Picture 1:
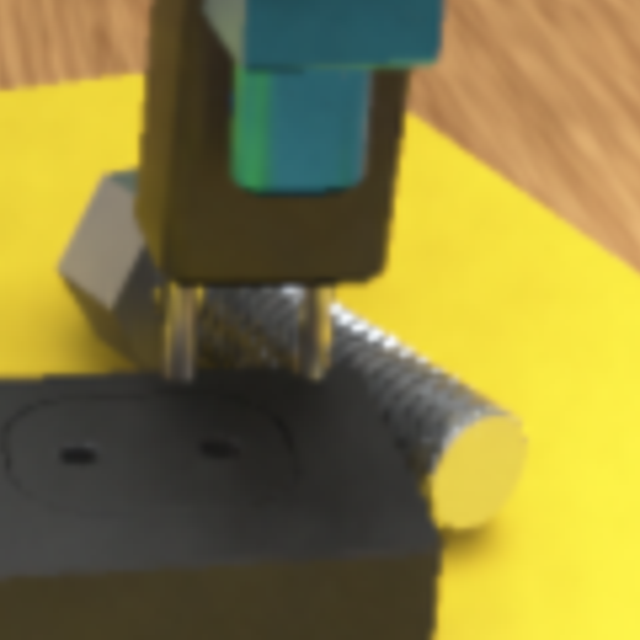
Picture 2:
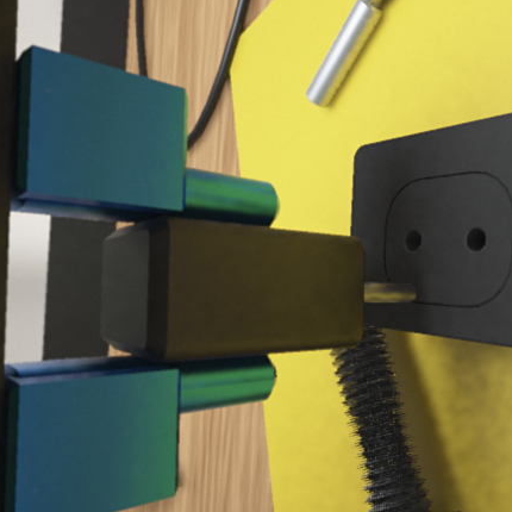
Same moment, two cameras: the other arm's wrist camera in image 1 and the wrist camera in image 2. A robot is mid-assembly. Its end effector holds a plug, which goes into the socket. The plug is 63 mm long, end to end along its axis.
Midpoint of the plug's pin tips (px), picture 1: (244,375)
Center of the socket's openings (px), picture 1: (150,450)
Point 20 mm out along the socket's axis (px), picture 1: (155,316)
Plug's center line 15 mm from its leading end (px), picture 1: (254,278)
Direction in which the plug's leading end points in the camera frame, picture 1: [-0.08, 0.93, 0.37]
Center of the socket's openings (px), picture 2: (442,240)
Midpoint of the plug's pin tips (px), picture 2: (384,292)
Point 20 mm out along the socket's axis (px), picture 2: (383,232)
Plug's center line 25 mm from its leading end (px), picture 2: (302,291)
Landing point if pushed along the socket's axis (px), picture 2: (393,292)
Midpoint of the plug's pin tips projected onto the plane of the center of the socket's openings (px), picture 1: (242,397)
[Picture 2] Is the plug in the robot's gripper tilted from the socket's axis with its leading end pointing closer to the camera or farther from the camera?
Closer
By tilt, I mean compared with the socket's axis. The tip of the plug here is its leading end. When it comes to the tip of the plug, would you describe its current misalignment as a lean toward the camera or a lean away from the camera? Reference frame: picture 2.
Toward
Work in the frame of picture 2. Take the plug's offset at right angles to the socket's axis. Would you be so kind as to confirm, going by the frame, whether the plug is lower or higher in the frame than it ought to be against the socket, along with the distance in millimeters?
Lower, 13.8 mm
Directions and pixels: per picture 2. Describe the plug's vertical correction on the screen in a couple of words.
Move it up
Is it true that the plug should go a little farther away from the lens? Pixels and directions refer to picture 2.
No
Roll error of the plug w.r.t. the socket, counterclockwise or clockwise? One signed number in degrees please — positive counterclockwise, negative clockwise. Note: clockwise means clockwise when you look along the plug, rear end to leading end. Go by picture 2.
3
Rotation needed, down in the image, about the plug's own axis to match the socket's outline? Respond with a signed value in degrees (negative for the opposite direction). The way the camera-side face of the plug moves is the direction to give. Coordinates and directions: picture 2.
3
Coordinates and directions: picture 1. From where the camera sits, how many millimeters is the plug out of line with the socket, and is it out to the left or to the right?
12.3 mm, to the right
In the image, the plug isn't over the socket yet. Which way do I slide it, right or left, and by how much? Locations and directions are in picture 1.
Left, 12.3 mm
